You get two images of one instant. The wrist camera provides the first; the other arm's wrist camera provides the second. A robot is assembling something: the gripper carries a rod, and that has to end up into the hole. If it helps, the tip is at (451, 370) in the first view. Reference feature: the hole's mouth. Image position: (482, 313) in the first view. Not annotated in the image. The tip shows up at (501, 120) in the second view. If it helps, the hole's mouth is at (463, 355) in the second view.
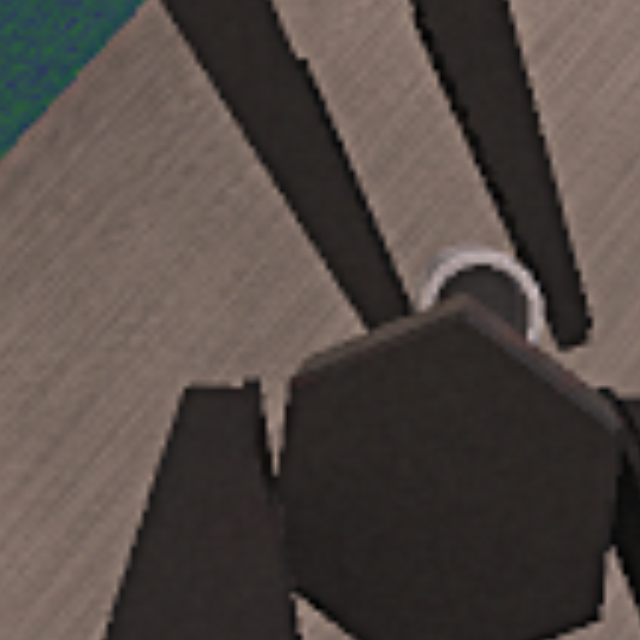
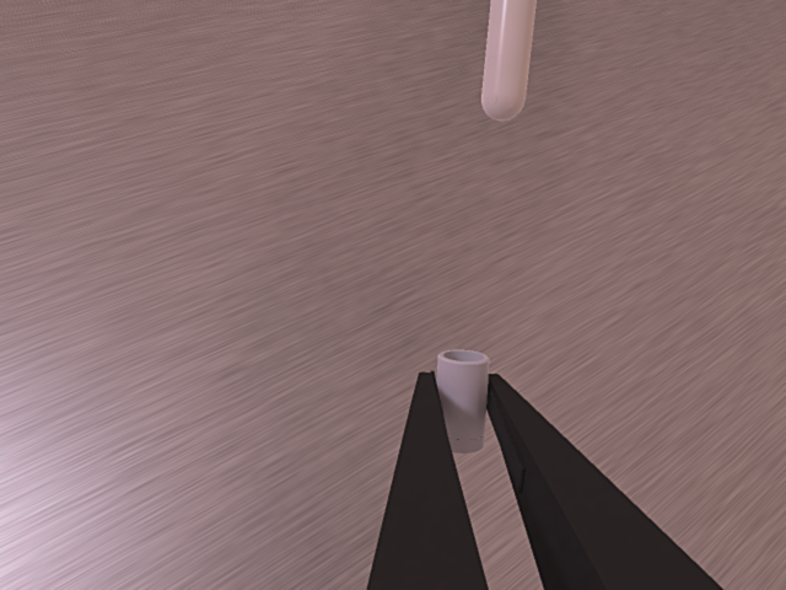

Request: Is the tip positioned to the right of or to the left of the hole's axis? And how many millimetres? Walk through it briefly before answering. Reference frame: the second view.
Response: Tip at (501, 120), hole at (463, 355)
Gap along the axis ≈ 61.3 mm
Pushed straight in, it lands at (486, 357)
Its miss has a component of 23.5 px to the right
Scale that way ≈ 3.77 px/mm
Offset = 23.5 / 3.77 = 6.2 mm
So: 6.2 mm right
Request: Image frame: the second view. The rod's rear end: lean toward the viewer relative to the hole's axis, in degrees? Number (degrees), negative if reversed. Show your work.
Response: If it were straight, the rod would be seen about 101° from end-on
It's seen about 100° from end-on
Its rear end leans 101 - 100 = 1° toward the viewer, so its tip points away from the viewer
So: +1
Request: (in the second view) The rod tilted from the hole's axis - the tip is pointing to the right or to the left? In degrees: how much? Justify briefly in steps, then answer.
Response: Tip at (501, 120)
20 mm back along its center line: (510, 34)
If it were straight, that would be at (506, 34)
The difference has a component of 4.0 px to the right
At about 4.2 px/mm, that's 4.0 / 4.2 = 1.0 mm
Its rear end leans asin(1.0 / 20) = 3° that way, so its tip points to the left
So: 3° left
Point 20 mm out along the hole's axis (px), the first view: (493, 326)
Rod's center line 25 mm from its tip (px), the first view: (449, 397)
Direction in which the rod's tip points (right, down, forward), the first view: [0.13, 0.08, 0.99]
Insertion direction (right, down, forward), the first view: [0.08, 0.08, 0.99]
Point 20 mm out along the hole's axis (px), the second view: (467, 282)
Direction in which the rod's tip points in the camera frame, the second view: [-0.07, 0.98, 0.17]
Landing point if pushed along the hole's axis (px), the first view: (426, 321)
